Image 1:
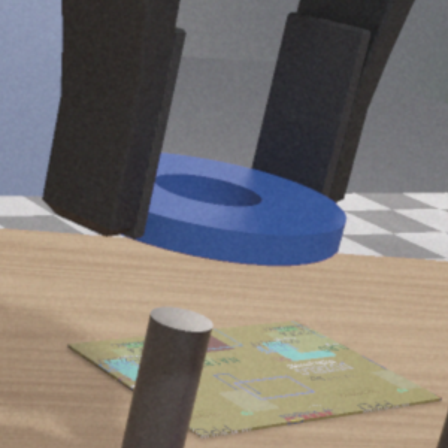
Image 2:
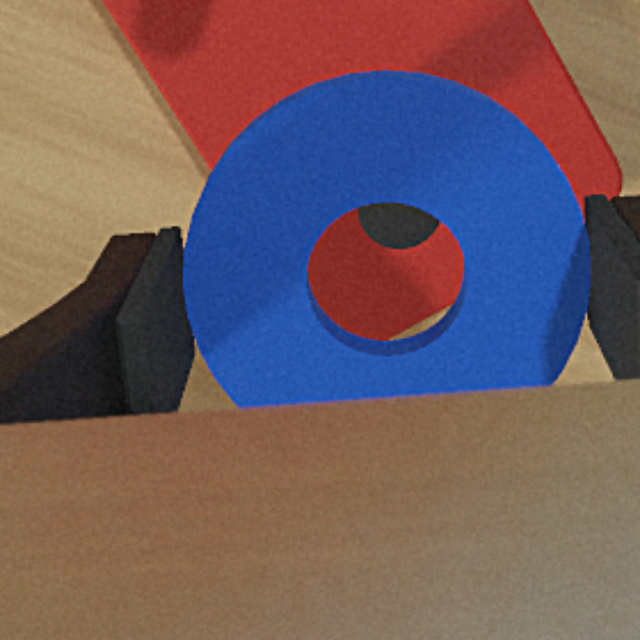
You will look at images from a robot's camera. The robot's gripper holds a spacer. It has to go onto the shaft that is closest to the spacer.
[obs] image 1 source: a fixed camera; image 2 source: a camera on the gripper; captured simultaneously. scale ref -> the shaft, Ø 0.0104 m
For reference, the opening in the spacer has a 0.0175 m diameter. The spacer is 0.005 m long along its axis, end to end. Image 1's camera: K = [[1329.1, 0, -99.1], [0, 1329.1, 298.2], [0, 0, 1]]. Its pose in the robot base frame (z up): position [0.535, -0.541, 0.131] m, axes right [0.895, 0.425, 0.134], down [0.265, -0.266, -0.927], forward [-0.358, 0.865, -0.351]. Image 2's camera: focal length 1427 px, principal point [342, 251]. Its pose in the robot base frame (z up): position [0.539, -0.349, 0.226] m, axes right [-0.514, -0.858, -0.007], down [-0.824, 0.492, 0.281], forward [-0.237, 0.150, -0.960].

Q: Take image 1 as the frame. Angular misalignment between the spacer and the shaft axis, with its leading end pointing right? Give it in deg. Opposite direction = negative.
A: 0
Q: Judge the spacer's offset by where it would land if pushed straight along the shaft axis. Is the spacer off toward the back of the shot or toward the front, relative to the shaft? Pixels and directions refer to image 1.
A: Toward the back
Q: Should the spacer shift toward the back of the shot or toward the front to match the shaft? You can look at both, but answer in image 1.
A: Toward the front
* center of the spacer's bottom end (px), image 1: [201, 219]
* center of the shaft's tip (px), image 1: [181, 318]
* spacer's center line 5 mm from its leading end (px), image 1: [207, 189]
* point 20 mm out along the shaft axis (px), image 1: [207, 204]
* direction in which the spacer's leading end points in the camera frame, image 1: [-0.13, 0.93, 0.35]
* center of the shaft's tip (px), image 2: [400, 208]
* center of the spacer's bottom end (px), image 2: [385, 266]
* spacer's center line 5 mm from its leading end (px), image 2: [386, 280]
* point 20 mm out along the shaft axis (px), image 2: [405, 254]
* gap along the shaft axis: 16.5 mm
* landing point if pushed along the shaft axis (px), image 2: [382, 227]
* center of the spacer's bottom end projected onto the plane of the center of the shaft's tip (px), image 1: [180, 312]
